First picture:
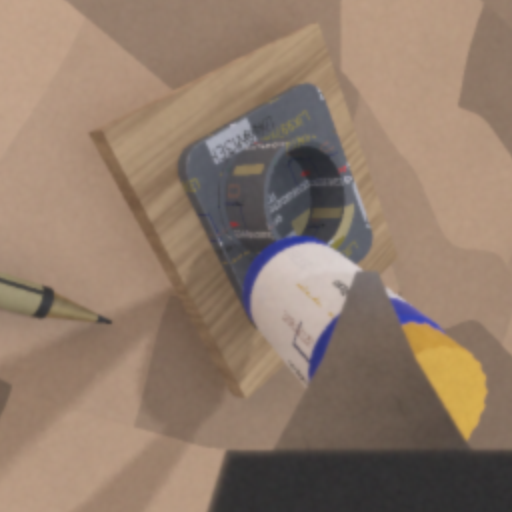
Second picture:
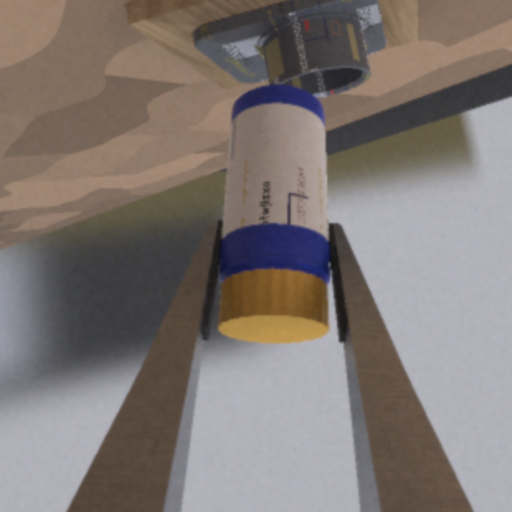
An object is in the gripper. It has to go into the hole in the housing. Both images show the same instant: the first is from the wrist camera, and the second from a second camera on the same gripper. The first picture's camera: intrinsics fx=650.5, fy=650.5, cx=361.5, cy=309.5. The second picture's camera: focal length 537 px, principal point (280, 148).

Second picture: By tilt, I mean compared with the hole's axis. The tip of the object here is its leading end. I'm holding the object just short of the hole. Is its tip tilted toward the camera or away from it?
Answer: Away from the camera.

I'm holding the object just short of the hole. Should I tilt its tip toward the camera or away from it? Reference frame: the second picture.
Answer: Toward the camera.

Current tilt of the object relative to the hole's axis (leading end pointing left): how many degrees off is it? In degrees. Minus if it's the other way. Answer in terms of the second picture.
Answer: -8

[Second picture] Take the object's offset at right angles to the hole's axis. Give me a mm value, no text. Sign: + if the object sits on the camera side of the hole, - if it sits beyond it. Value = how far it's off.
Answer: 29.2

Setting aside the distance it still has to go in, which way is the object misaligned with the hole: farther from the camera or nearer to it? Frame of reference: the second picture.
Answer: Nearer

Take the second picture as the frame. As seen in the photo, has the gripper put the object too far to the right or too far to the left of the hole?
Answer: It has put it too far to the left.
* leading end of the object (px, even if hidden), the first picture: (292, 285)
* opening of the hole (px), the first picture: (312, 199)
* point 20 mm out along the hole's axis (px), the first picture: (356, 198)
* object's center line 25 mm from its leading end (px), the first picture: (326, 317)
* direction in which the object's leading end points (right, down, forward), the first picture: [-0.45, -0.38, 0.81]
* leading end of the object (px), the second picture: (277, 109)
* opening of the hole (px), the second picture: (320, 84)
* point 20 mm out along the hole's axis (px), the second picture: (330, 132)
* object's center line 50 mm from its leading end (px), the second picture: (275, 244)
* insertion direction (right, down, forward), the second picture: [-0.17, -0.97, 0.18]
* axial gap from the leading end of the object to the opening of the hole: 14.3 mm
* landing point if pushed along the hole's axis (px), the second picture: (271, 71)
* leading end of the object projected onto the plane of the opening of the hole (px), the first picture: (261, 281)
